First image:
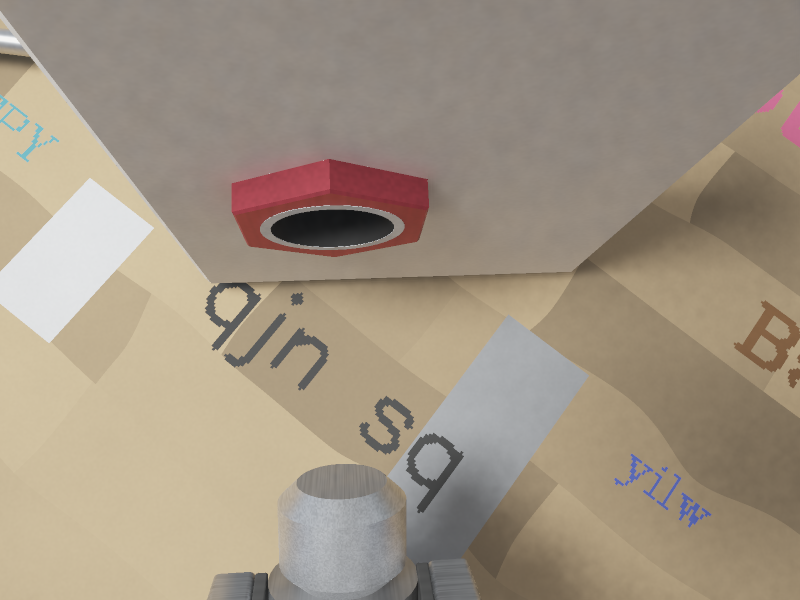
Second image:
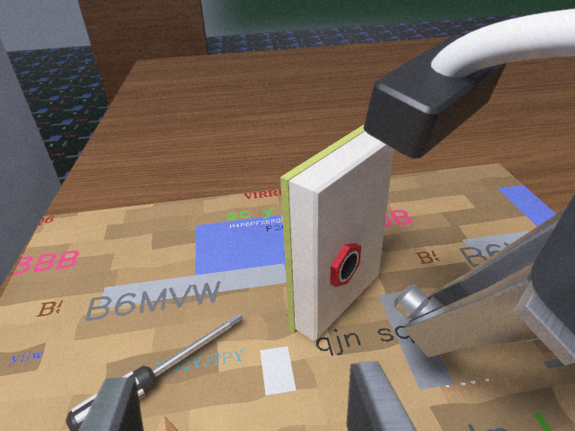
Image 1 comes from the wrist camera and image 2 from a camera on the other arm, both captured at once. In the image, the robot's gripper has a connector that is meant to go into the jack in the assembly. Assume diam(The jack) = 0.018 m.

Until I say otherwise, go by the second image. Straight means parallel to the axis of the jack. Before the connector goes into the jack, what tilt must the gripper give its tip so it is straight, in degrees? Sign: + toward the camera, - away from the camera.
-15°
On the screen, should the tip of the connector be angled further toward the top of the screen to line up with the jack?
No
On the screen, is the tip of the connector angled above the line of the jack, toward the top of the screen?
Yes
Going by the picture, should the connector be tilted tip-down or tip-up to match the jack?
tip-down
